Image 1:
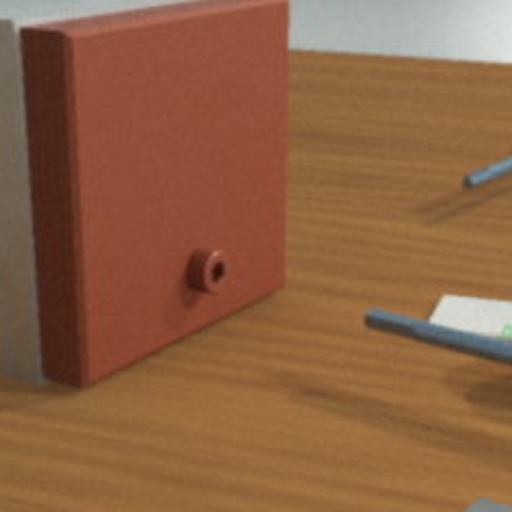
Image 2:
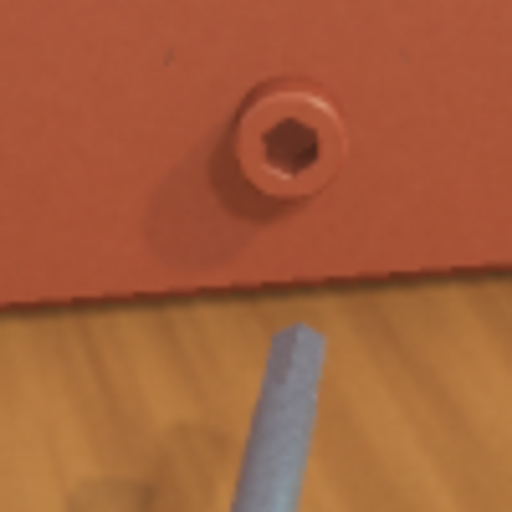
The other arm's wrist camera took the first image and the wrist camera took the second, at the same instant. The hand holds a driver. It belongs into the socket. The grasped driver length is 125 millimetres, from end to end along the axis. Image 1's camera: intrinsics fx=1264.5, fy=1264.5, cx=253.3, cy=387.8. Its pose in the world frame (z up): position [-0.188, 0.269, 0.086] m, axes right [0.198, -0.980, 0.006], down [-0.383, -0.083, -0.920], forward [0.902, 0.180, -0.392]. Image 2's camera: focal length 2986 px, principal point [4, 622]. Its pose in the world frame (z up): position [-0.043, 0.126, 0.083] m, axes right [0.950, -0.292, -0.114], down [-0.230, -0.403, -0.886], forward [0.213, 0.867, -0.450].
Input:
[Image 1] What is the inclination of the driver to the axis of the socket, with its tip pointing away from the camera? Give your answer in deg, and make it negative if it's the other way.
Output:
+5

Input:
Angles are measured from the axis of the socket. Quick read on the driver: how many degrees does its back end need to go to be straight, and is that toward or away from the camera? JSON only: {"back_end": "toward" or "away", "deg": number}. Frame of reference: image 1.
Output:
{"back_end": "away", "deg": 5}

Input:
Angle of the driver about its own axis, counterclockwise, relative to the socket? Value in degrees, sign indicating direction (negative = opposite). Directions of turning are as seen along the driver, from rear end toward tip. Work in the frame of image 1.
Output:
-7

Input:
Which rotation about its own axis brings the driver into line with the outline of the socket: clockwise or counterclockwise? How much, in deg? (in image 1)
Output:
counterclockwise, 7 deg

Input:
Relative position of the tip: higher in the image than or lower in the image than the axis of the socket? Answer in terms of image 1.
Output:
lower

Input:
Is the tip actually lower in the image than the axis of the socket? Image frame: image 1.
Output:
yes

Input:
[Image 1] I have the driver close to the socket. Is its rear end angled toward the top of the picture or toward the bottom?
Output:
Bottom

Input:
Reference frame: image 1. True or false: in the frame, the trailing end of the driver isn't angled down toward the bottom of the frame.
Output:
False

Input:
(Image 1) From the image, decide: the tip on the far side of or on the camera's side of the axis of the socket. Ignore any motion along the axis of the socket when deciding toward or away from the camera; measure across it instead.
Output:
far side

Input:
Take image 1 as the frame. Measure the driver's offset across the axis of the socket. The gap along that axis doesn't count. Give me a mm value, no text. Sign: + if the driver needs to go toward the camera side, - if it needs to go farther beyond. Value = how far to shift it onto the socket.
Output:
1.0
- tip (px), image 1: [369, 318]
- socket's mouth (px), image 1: [217, 273]
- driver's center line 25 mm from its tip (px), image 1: [498, 350]
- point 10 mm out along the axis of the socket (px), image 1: [263, 282]
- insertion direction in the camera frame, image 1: [-0.84, -0.22, 0.50]
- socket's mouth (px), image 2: [290, 148]
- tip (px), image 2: [298, 348]
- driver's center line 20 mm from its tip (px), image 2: [270, 482]
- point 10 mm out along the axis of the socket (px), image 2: [291, 195]
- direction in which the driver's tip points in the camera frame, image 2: [0.17, -0.46, 0.87]
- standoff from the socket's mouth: 0.0317 m
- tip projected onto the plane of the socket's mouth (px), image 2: [293, 181]
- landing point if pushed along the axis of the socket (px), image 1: [218, 286]

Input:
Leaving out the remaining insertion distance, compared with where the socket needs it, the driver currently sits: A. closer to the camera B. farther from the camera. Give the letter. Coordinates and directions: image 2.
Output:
B

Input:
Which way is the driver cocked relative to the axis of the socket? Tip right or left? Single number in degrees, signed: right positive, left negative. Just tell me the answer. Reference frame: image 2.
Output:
+5

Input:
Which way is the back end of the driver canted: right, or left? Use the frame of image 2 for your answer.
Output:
It's canted left.

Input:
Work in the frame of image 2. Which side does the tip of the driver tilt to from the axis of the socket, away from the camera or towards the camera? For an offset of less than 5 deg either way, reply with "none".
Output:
none
